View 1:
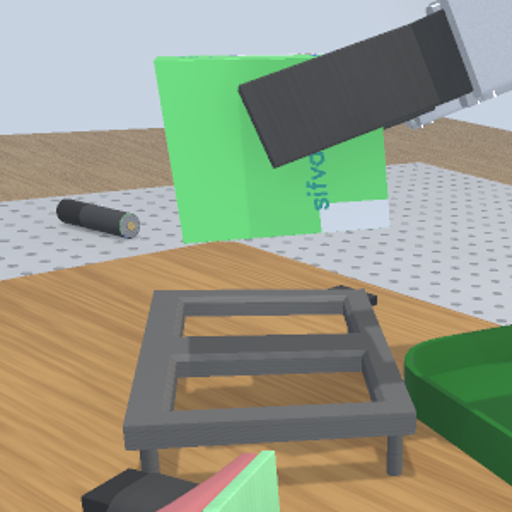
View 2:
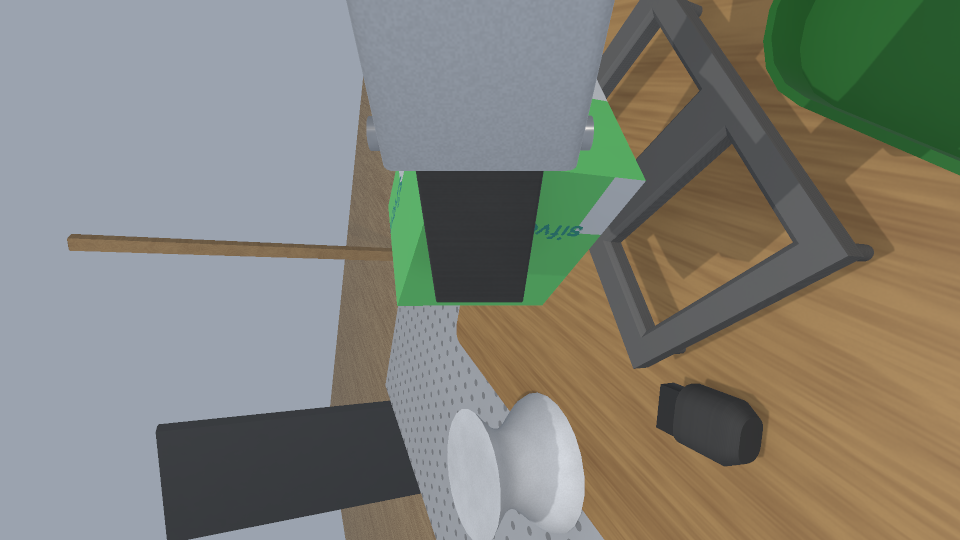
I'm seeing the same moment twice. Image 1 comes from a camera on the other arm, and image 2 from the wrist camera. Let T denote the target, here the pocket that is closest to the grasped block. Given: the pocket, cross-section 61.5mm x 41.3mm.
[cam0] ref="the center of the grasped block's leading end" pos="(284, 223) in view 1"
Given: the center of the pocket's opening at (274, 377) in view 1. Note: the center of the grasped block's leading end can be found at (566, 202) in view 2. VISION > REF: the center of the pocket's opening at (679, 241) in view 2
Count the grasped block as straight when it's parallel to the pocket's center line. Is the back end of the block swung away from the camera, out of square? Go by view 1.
Yes
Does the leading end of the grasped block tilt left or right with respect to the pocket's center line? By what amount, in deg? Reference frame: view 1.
Right, 5°
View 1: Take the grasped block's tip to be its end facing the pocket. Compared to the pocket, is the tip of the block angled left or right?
Right.
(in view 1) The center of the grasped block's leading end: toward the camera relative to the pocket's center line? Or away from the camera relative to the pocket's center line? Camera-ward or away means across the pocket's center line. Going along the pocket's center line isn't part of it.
Away
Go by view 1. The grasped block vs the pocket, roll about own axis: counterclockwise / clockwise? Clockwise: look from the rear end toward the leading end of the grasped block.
Counterclockwise
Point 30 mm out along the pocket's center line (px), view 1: (271, 288)
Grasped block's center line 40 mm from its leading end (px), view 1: (268, 87)
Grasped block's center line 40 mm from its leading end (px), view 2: (439, 191)
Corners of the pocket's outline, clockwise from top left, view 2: (607, 241), (722, 134), (788, 241), (642, 331)
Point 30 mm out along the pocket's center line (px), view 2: (613, 237)
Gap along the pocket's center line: 49 mm
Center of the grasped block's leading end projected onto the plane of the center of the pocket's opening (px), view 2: (679, 214)
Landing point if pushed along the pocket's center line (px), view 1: (288, 367)
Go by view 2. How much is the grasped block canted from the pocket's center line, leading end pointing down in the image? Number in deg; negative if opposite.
-1
